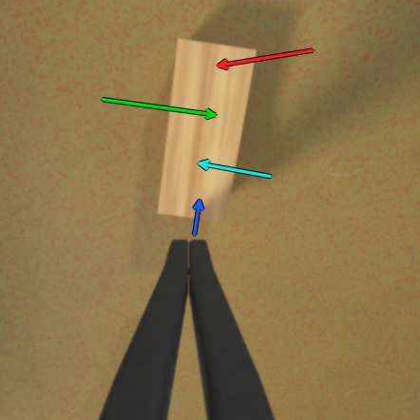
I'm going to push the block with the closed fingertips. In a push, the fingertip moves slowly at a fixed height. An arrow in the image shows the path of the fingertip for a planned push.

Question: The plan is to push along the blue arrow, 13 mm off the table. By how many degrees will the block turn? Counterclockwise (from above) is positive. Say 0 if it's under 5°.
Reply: 0
